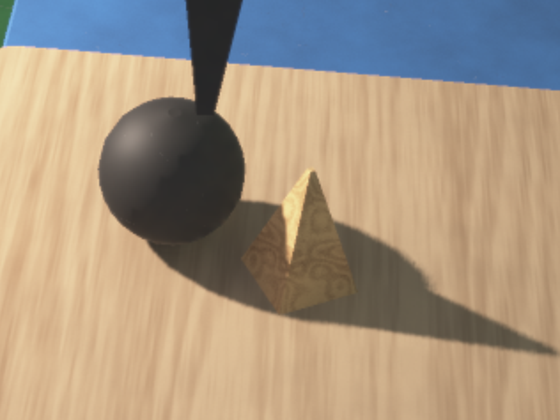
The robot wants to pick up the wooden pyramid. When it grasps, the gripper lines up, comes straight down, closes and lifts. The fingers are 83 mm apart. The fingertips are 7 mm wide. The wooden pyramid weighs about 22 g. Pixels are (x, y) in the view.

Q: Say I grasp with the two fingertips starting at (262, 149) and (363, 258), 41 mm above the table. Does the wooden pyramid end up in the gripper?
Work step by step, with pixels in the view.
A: Way in: clear.
The fingers overlap it by 22 mm from their tips.
Width at the pads: 15 mm
Once gripped, the pads press on it about 15° from head-on.
Weight: about 22 g
Center of mass: (302, 248), 4 mm horizontally from the middle of where it's gripped
The pads can hold that.
Answer: Yes
